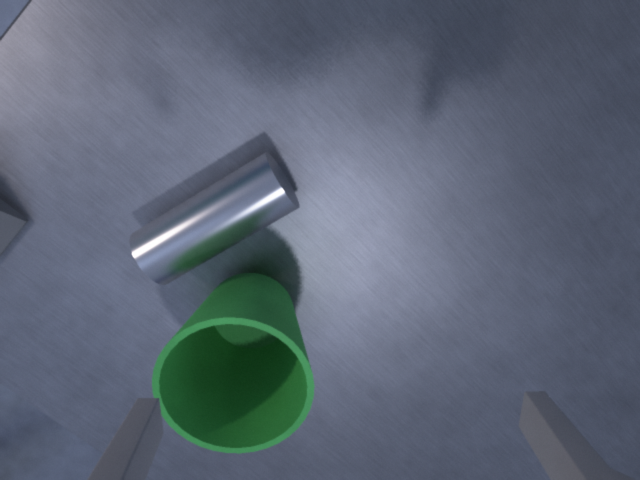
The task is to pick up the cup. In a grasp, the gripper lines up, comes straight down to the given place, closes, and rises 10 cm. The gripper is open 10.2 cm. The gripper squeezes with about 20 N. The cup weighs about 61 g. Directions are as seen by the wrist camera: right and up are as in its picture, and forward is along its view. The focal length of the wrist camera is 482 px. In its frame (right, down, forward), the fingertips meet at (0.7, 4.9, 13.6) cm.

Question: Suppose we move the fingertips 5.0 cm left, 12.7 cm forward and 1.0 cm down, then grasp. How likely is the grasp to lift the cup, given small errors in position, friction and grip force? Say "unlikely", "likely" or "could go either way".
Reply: likely

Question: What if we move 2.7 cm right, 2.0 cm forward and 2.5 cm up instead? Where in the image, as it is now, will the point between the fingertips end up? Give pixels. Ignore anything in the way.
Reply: (424, 314)

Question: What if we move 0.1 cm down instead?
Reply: (343, 417)
